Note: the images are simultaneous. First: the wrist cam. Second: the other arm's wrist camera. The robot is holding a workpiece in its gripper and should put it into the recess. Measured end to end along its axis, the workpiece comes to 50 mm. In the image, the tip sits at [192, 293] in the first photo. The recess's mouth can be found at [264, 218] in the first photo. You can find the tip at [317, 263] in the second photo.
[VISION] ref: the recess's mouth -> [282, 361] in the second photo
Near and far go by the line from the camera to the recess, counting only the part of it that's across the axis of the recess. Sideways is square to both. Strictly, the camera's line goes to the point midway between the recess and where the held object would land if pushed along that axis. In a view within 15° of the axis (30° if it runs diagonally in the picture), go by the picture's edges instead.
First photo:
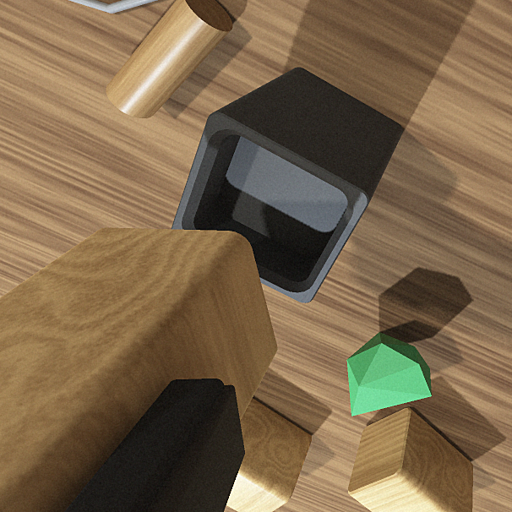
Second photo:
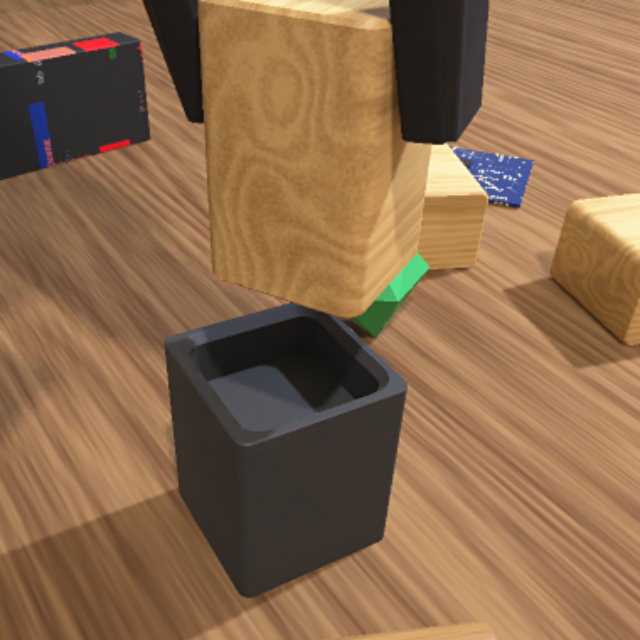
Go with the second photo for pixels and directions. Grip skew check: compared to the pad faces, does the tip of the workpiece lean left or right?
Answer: left
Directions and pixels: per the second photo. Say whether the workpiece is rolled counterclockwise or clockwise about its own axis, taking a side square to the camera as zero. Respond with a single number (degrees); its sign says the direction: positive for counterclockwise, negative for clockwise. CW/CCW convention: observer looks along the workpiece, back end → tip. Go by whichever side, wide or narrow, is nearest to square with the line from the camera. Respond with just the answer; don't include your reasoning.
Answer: -26.3
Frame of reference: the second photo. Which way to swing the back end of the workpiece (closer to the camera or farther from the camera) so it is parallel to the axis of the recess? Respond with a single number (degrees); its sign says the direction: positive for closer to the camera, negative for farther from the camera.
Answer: 0.0
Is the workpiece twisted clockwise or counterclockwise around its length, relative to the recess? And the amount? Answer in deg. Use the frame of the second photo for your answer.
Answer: 31.9° counterclockwise
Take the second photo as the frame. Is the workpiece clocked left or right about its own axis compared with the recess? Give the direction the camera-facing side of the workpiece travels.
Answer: right
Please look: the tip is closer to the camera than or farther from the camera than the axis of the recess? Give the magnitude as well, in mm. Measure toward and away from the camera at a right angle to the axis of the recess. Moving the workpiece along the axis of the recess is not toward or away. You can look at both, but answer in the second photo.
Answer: 1 mm farther
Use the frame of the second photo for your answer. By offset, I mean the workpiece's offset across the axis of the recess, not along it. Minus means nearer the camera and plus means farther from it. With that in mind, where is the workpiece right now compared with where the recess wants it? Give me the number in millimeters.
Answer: +1 mm
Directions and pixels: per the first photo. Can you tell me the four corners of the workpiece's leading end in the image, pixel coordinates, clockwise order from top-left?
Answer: [97, 228], [246, 232], [277, 352], [148, 344]
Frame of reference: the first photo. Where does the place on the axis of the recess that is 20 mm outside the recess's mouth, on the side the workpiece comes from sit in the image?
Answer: [222, 266]
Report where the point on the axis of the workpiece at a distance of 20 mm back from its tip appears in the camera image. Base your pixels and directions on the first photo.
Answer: [122, 373]
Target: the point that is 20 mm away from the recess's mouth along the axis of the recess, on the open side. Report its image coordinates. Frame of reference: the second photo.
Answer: [284, 283]
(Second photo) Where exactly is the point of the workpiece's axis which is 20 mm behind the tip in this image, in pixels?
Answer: [321, 167]
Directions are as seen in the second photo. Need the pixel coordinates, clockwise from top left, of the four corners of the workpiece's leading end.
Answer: [210, 276], [288, 215], [416, 251], [353, 322]
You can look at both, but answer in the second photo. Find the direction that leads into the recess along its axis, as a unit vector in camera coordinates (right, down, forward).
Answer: [-0.03, 0.76, 0.64]
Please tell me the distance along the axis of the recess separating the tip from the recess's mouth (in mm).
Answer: 24
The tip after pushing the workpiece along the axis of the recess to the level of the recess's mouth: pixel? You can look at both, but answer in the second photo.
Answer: [312, 359]
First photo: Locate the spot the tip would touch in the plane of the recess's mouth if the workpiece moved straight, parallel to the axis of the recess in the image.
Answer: [248, 231]
